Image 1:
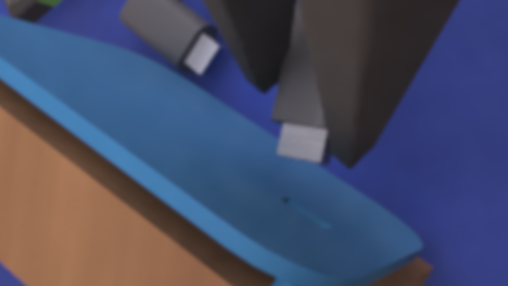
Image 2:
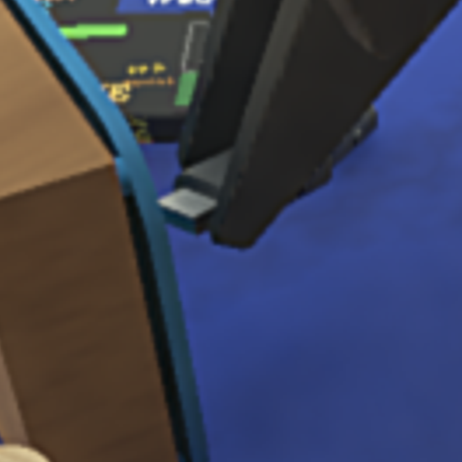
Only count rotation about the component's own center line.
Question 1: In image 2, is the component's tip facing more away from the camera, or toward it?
toward
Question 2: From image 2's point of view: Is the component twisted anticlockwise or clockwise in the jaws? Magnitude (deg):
anticlockwise, 11.1°
